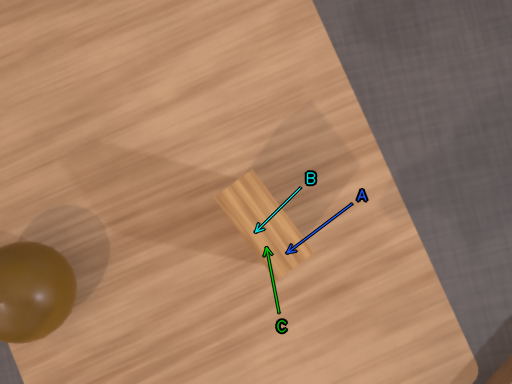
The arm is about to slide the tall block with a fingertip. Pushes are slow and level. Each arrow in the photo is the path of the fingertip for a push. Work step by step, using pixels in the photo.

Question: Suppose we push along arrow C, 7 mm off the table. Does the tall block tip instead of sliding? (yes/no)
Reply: Center of mass: [262, 224]
Path: [279, 312] to [266, 247]
The push is 7 mm up, and the edge of the base is 27 mm past the center of mass.
Tipping takes table friction over about 3.9, and most tables have less.
Answer: no
